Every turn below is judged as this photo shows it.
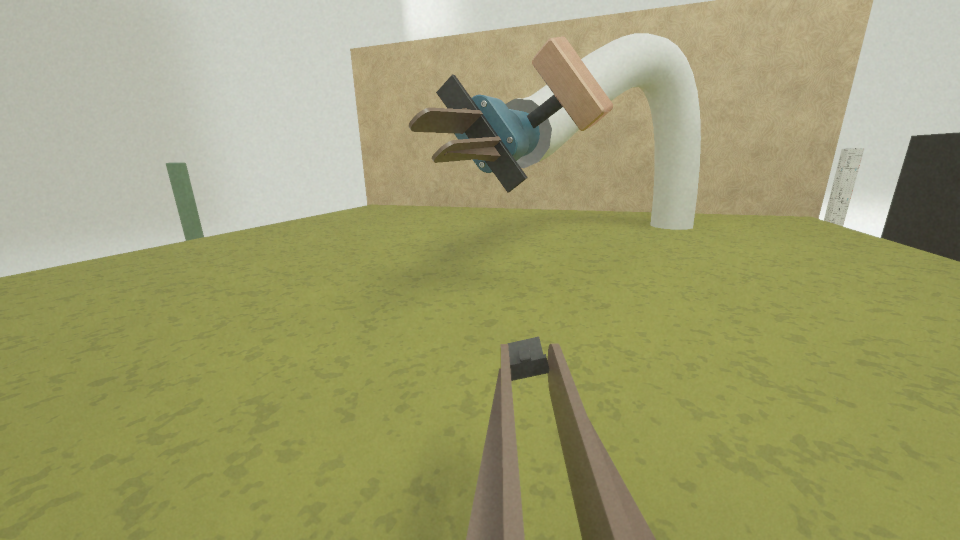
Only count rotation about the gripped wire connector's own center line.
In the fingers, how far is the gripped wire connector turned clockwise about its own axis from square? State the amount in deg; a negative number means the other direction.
-14
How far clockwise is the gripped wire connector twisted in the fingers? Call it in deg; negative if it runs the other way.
-14
